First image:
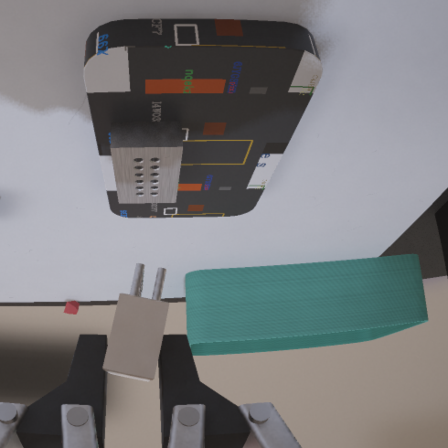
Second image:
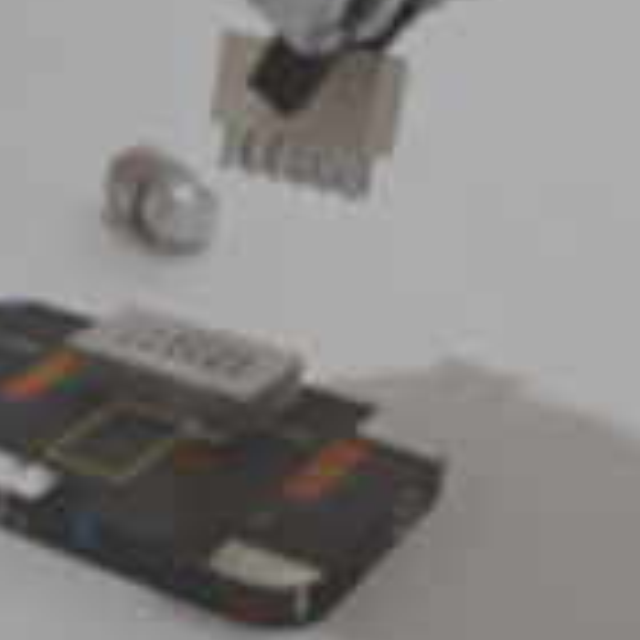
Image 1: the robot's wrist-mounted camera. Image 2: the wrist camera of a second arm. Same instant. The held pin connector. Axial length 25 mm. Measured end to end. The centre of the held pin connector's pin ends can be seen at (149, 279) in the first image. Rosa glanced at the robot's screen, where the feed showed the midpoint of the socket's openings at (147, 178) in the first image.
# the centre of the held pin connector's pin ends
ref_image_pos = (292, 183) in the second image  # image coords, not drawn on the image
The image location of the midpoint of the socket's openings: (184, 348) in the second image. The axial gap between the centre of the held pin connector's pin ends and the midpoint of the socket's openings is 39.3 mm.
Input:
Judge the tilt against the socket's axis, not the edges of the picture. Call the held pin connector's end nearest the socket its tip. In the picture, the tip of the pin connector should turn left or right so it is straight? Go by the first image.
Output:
left
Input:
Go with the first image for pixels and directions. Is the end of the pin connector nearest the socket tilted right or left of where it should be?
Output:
right
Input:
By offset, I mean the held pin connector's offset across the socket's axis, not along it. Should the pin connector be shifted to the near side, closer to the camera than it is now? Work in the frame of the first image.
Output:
No
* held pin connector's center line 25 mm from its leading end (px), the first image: (129, 375)
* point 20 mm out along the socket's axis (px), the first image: (147, 235)
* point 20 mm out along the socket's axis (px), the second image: (186, 254)
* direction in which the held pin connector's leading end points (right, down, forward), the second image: [-0.17, 0.91, 0.38]
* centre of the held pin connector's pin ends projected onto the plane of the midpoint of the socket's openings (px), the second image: (281, 378)
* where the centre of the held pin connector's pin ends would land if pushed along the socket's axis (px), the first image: (147, 145)
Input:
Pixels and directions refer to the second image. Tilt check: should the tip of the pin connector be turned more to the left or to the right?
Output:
right
